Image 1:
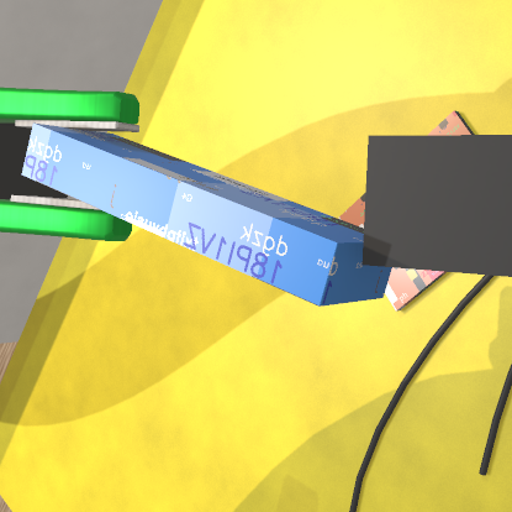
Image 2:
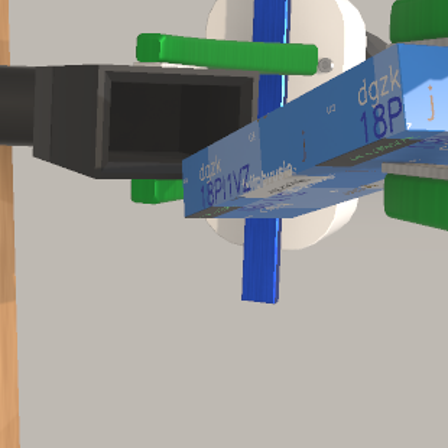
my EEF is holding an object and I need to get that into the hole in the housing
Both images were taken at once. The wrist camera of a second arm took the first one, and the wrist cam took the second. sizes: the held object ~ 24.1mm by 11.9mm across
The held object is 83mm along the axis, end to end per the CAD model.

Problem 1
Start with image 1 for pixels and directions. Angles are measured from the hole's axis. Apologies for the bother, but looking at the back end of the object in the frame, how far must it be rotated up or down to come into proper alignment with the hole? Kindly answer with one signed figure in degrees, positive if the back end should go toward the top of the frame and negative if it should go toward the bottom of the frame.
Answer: -15°

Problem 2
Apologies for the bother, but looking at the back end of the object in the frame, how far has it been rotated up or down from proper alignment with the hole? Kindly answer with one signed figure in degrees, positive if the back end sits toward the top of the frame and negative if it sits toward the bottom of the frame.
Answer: +15°

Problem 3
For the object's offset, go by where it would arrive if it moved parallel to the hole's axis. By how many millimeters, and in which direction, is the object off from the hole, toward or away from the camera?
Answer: 12.1 mm toward the camera

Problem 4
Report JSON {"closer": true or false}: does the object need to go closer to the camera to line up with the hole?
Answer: {"closer": false}

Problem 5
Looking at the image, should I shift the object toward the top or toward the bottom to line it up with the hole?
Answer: Shift it toward the top of the image.

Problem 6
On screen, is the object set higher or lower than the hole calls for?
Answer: lower

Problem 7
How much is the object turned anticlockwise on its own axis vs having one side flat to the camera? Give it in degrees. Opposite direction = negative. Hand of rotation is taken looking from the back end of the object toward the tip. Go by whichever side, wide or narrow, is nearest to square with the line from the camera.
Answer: -13
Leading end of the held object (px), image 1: (362, 272)
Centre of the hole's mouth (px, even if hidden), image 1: (409, 203)
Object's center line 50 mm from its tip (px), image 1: (170, 194)
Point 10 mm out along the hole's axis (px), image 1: (365, 202)
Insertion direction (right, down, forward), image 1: [0.86, 0.04, -0.52]
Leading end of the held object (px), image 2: (236, 190)
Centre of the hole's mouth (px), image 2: (178, 123)
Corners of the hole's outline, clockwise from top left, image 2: (113, 80), (244, 86), (241, 164), (110, 162)
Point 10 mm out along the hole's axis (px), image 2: (195, 126)
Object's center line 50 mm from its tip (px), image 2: (356, 140)
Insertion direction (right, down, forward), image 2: [-0.30, -0.04, 0.95]
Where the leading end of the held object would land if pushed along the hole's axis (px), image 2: (231, 188)
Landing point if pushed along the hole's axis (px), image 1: (375, 273)

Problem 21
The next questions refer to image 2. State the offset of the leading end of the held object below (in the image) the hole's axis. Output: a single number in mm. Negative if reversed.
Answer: +11.2

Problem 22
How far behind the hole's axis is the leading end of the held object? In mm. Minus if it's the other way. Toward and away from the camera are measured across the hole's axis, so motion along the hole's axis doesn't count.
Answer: +14.6

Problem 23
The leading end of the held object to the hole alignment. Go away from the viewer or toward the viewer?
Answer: Toward
